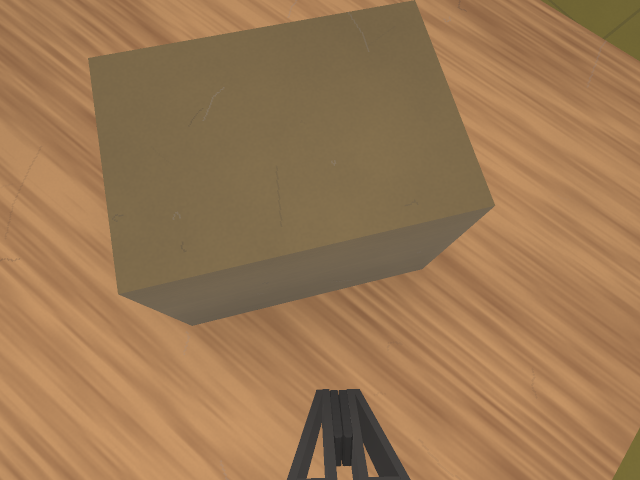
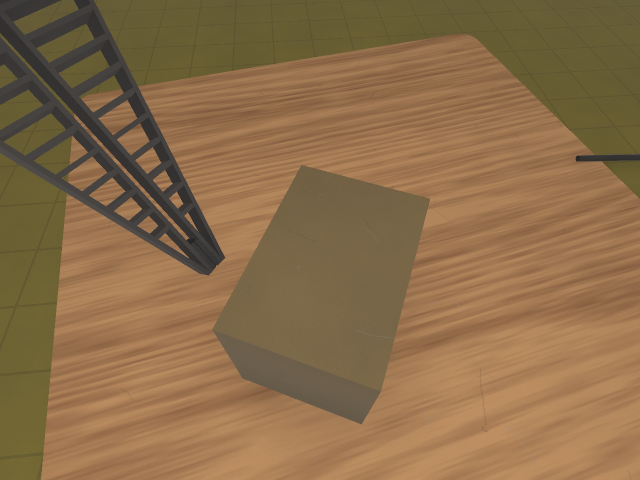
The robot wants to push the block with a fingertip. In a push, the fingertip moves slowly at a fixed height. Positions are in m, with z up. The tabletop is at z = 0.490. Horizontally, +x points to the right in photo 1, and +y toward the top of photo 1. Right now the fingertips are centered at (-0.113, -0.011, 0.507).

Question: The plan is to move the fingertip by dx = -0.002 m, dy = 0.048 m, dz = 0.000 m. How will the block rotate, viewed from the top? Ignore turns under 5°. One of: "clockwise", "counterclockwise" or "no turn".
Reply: counterclockwise
